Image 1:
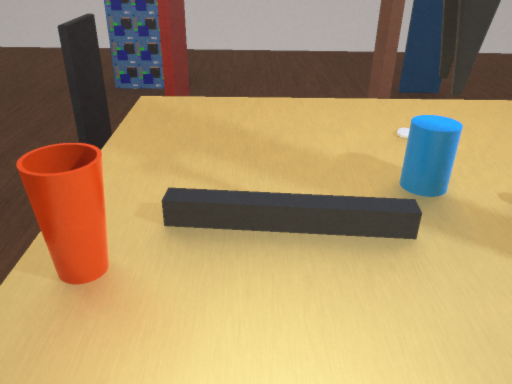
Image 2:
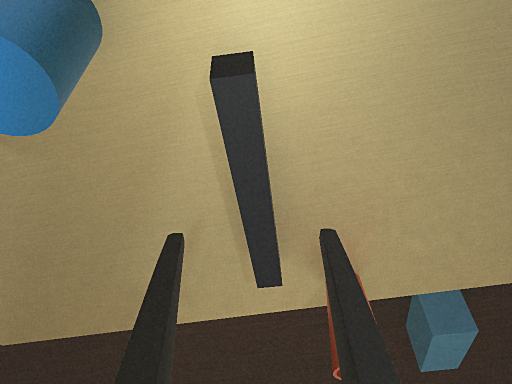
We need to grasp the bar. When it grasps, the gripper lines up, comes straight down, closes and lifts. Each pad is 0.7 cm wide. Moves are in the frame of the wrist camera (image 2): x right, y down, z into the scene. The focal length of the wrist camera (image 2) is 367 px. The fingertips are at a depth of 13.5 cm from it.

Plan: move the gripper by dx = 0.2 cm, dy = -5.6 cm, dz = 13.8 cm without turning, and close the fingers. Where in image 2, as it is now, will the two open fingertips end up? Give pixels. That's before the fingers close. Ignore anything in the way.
(222, 139) and (289, 137)

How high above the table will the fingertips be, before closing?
1.4 cm

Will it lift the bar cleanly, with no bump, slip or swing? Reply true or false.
true
